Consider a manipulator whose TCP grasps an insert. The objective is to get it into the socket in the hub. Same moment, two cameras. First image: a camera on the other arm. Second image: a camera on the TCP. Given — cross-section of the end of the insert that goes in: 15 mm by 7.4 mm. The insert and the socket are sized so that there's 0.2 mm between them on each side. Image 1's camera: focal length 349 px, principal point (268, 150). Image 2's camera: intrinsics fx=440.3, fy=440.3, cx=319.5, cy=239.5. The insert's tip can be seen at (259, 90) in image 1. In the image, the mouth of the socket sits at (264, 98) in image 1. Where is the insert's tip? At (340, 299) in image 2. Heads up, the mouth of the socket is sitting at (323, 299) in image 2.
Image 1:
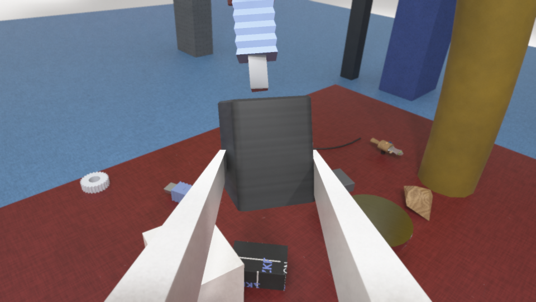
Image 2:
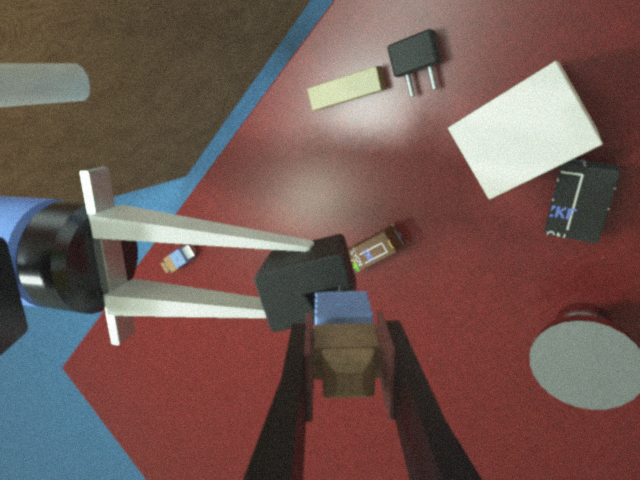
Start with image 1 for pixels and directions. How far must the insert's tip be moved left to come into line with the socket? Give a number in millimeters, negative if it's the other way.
-1.7
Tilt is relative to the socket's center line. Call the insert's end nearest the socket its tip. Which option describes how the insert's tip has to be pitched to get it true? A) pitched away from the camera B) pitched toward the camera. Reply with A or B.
A
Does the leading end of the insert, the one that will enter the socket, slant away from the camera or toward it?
toward
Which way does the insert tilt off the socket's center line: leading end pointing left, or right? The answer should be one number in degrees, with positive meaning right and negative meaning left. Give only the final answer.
0.9
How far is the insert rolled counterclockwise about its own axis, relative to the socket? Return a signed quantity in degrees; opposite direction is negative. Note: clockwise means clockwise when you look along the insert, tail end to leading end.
-13.6
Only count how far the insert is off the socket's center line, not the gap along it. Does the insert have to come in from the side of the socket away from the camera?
Yes
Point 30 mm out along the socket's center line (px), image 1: (259, 22)
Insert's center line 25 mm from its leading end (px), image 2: (343, 324)
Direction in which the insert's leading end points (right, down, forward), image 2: [0.01, -0.24, 0.97]
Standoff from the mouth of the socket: 3.8 mm
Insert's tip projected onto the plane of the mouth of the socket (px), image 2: (340, 295)
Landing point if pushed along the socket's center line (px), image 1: (260, 99)
